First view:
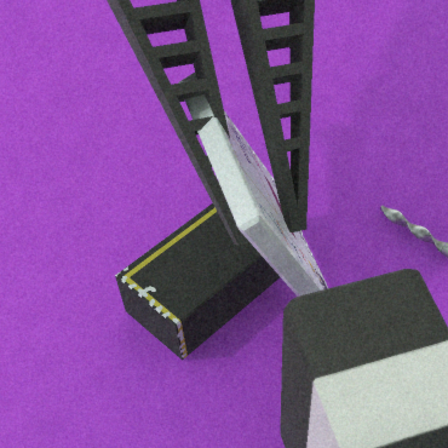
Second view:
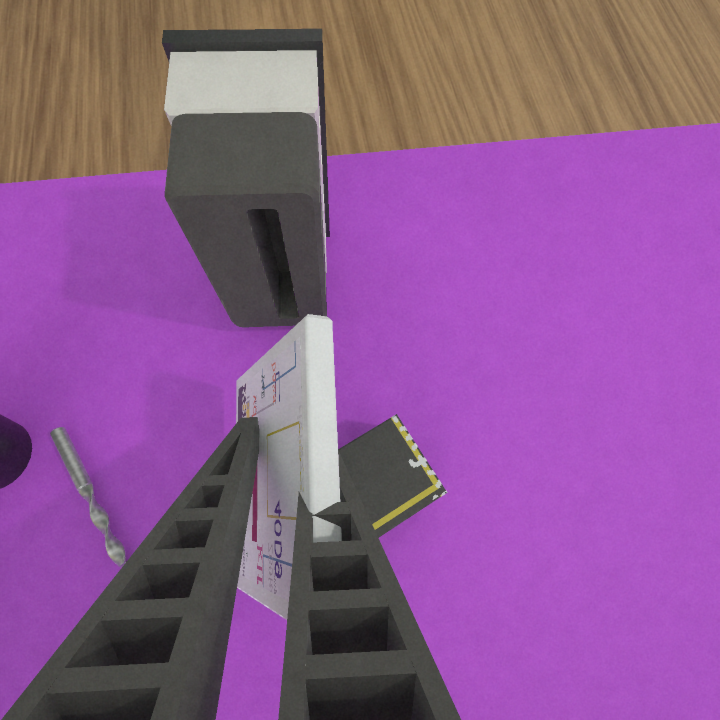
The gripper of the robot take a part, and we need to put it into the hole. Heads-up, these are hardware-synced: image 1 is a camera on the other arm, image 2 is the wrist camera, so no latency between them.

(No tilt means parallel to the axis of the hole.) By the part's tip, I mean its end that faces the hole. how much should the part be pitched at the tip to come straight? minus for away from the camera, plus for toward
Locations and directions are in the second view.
-4°
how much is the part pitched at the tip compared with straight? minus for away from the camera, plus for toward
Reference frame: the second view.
+4°
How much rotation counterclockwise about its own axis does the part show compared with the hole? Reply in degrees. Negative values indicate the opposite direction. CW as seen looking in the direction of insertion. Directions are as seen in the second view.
-25
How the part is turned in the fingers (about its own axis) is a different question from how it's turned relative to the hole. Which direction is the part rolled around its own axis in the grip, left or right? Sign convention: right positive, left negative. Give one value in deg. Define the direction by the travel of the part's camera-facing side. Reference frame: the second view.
25
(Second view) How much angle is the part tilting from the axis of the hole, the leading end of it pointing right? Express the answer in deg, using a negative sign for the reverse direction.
-1
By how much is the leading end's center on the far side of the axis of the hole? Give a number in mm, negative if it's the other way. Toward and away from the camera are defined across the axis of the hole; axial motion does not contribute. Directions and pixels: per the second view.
-4.4
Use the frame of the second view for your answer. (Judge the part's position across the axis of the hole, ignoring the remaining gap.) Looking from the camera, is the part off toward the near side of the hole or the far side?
Near side
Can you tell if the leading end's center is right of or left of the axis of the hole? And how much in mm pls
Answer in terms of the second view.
Left, 0.8 mm
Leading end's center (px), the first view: (297, 281)
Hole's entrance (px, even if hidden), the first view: (327, 363)
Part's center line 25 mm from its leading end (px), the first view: (272, 225)
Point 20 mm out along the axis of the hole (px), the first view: (305, 311)
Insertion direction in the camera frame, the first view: [0.35, 0.82, -0.44]
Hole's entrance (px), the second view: (278, 275)
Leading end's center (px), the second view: (275, 352)
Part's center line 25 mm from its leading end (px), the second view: (276, 436)
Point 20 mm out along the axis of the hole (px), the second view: (277, 331)
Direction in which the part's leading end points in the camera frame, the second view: [-0.05, -0.96, 0.27]
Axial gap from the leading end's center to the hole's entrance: 28.7 mm
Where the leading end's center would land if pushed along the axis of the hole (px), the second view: (275, 268)
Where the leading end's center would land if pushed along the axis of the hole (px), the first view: (328, 355)
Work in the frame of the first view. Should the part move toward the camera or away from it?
away
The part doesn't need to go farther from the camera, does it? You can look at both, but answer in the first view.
Yes, it does.
